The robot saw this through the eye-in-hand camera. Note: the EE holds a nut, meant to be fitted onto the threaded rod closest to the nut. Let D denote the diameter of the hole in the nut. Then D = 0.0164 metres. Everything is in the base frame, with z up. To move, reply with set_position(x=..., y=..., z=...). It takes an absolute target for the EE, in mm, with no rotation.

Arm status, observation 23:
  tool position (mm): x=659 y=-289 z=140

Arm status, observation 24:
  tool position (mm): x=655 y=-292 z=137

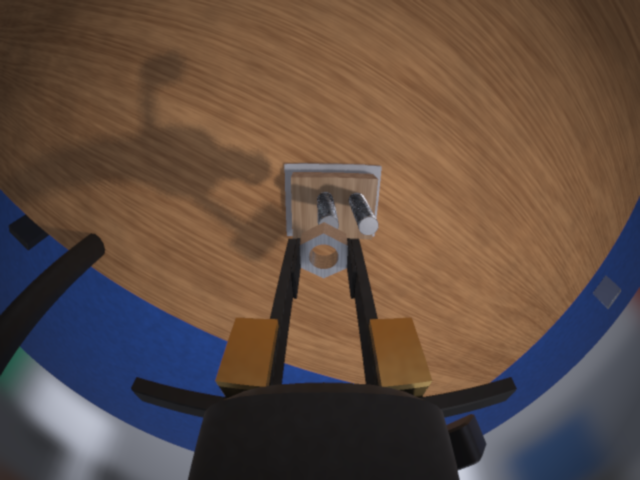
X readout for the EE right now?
655 mm
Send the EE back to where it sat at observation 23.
set_position(x=659, y=-289, z=140)
